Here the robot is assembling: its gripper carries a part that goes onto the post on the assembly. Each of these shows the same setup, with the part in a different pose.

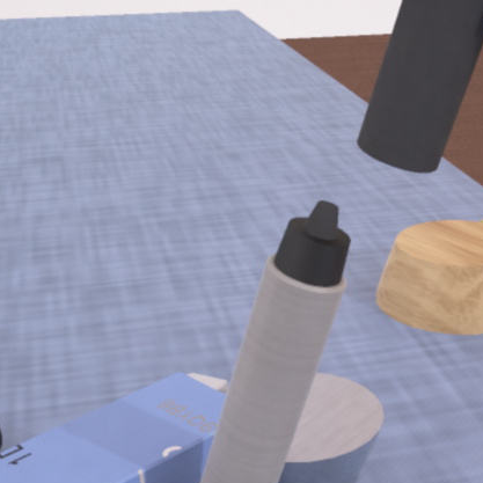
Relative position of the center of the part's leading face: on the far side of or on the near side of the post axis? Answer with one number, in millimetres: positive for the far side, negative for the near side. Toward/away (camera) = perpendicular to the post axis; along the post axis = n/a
+10.6
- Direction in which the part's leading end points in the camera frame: [-0.29, 0.84, 0.46]

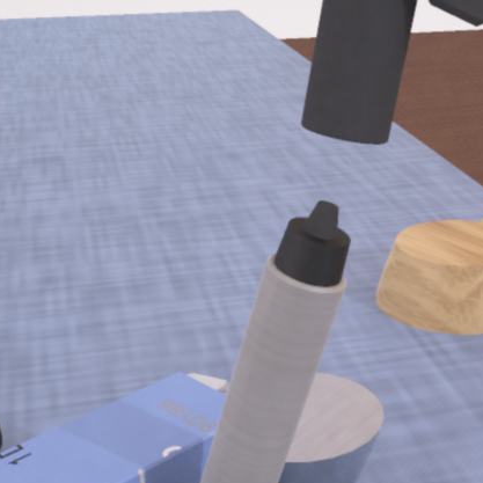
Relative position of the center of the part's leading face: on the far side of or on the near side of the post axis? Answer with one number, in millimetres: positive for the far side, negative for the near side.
+4.4
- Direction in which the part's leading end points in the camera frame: [-0.19, 0.91, 0.36]

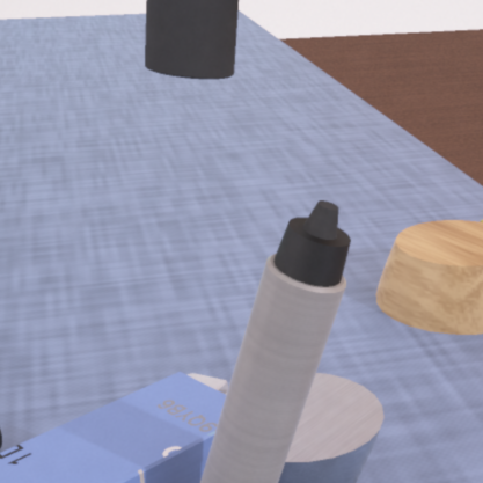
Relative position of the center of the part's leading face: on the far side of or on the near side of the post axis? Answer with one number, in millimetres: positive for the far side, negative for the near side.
+10.5
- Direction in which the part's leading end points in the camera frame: [-0.11, 0.90, 0.42]
